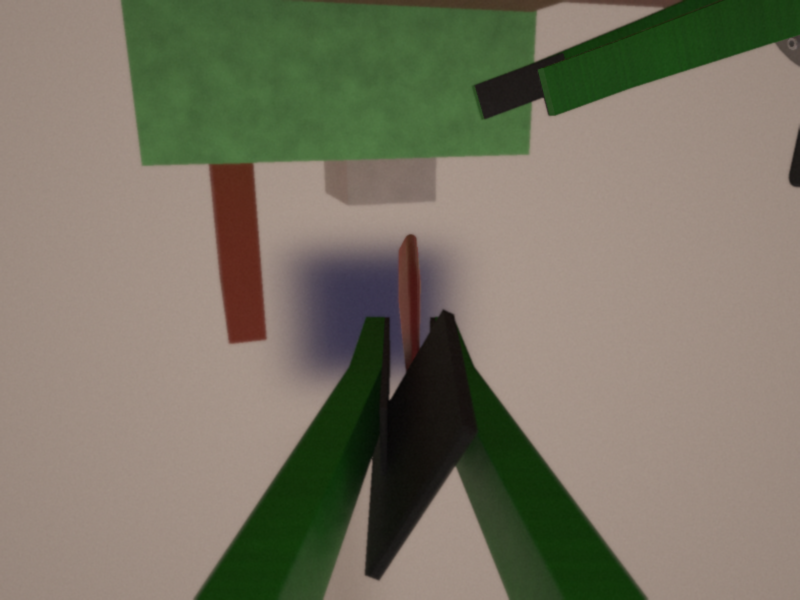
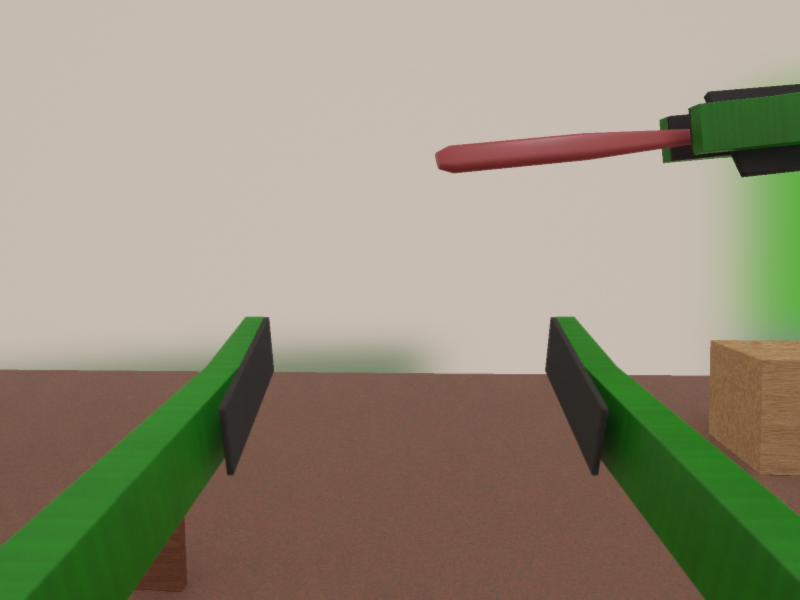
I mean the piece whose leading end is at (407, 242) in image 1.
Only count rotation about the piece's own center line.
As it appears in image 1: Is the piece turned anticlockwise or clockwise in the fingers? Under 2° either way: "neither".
Clockwise
